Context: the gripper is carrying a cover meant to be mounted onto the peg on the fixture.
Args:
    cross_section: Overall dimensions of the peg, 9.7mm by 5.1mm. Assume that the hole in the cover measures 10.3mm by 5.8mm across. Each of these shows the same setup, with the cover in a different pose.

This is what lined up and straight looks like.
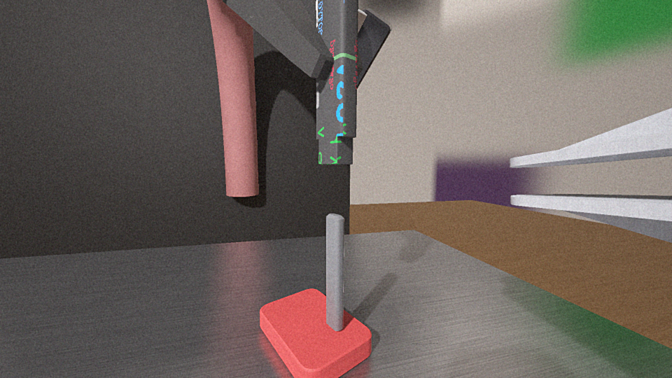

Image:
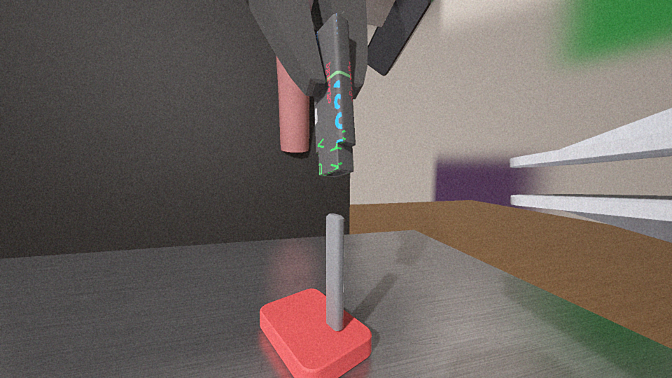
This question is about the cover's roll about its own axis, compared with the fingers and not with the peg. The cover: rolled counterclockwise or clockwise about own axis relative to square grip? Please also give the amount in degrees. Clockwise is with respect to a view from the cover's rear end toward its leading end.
counterclockwise, 17 degrees
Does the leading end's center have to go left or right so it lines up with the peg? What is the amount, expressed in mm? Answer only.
0 mm
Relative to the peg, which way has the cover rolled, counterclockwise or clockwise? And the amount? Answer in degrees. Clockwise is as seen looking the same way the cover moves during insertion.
counterclockwise, 2 degrees
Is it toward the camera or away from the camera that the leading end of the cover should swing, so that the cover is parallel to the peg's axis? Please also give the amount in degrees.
away, 14 degrees
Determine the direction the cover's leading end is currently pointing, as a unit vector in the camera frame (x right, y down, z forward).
[0.05, 0.99, -0.14]

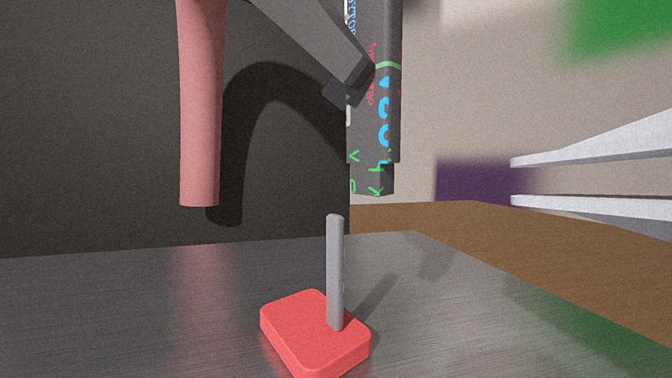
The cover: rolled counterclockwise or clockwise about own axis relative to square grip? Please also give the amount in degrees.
clockwise, 4 degrees
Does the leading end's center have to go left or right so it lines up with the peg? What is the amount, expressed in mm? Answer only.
left, 15 mm
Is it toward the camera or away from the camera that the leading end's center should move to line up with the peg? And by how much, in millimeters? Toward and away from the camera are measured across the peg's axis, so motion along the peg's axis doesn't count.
away, 18 mm
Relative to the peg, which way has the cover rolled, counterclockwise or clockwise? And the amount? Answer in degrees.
counterclockwise, 5 degrees
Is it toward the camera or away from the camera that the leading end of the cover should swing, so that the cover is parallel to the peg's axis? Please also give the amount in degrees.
toward, 2 degrees
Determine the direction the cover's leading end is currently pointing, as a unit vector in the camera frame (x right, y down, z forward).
[0.02, 0.99, 0.14]

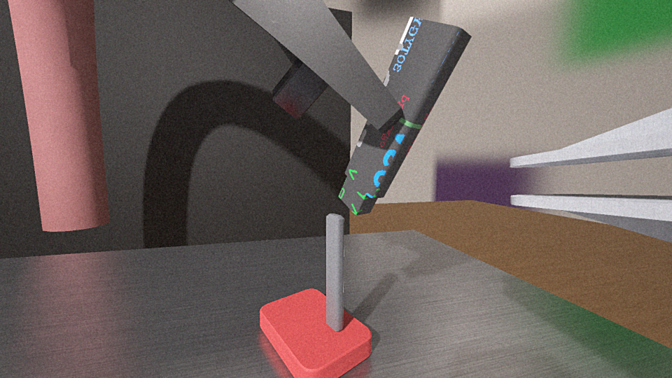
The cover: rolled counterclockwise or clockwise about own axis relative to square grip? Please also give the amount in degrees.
clockwise, 26 degrees
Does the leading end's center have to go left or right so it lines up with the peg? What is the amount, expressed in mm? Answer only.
left, 9 mm
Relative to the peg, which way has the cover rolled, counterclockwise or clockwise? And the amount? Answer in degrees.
counterclockwise, 2 degrees
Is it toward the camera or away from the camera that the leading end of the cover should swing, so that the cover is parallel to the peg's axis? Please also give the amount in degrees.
toward, 24 degrees
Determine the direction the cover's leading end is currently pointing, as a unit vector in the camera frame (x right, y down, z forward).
[-0.34, 0.81, 0.48]

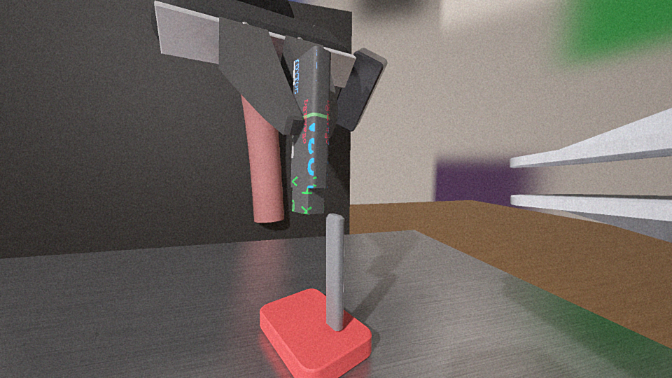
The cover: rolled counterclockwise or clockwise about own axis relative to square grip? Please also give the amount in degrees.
counterclockwise, 9 degrees
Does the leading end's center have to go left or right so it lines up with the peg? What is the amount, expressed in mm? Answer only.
right, 13 mm
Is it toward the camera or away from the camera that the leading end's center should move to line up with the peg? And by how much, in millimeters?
toward, 2 mm
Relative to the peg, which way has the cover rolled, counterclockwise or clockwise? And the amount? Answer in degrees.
counterclockwise, 1 degree
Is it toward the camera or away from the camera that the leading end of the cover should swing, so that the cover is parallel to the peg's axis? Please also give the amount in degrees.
away, 5 degrees
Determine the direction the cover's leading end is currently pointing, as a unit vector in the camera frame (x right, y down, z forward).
[-0.03, 1.00, 0.02]

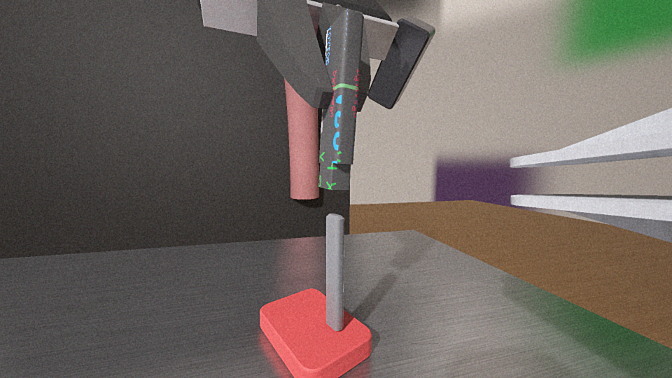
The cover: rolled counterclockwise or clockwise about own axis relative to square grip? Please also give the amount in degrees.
counterclockwise, 5 degrees
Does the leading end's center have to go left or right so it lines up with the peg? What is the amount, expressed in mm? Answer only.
right, 1 mm
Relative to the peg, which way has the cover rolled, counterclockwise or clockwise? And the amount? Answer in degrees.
clockwise, 12 degrees
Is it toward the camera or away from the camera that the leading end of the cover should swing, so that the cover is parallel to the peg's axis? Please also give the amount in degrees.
0 degrees
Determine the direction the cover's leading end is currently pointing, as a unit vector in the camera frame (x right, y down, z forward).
[-0.07, 0.99, 0.10]

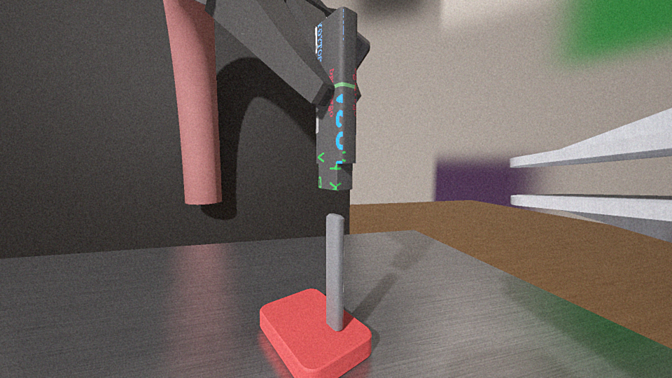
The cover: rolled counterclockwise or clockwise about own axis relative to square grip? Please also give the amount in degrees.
clockwise, 9 degrees
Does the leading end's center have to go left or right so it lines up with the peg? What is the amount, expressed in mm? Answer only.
0 mm
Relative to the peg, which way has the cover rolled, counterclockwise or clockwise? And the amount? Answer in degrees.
0 degrees
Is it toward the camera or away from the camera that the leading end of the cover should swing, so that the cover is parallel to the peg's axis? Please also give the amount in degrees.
0 degrees
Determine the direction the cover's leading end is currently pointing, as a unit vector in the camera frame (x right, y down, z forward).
[0.00, 0.99, 0.11]

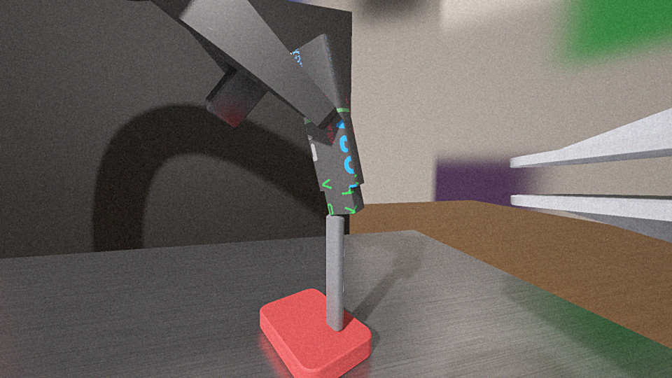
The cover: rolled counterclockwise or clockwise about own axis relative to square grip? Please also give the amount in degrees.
clockwise, 27 degrees
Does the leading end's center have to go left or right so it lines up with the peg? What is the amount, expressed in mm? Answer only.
left, 6 mm
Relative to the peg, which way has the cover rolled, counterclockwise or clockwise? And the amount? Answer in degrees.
counterclockwise, 19 degrees
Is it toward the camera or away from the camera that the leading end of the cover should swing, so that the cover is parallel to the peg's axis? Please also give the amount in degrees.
toward, 2 degrees
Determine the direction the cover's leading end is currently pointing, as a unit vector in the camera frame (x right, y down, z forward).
[0.21, 0.97, 0.13]
